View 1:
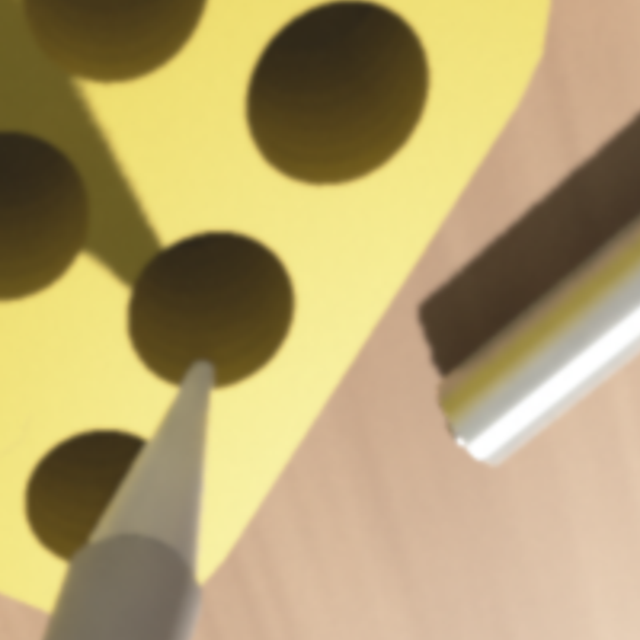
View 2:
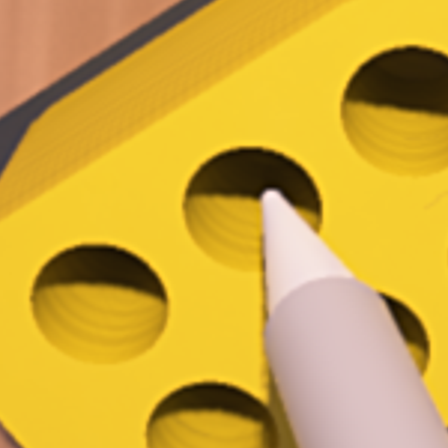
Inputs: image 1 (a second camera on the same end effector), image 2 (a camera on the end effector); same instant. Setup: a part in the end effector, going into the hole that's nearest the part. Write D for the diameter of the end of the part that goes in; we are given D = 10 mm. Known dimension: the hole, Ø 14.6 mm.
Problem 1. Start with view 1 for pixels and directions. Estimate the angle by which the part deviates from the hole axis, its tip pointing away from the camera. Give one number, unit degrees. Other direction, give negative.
-5.5

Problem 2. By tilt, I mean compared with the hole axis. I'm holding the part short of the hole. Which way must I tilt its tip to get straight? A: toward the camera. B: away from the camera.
B

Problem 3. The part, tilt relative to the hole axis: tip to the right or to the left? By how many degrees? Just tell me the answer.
14.6° right

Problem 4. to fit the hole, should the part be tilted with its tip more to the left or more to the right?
left

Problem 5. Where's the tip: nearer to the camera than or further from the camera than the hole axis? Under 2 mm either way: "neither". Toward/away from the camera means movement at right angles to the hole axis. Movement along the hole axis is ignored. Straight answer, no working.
Further

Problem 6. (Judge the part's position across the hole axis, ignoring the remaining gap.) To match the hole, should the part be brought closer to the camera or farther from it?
Closer
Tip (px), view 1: (202, 371)
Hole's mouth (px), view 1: (210, 313)
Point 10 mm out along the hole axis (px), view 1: (216, 370)
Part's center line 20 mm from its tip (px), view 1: (154, 521)
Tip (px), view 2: (271, 199)
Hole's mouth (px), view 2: (253, 210)
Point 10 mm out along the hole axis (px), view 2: (241, 253)
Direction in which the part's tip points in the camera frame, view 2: [-0.30, -0.35, 0.89]
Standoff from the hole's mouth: 3.4 mm
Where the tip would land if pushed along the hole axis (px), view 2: (274, 185)
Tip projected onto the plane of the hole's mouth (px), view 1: (200, 352)

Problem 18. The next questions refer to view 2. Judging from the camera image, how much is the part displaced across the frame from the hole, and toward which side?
1.6 mm toward the right

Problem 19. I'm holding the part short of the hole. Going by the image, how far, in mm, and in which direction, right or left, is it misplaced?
1.6 mm, right

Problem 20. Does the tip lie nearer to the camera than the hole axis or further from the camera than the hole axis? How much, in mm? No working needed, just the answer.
3.3 mm nearer

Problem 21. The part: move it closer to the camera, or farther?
Farther
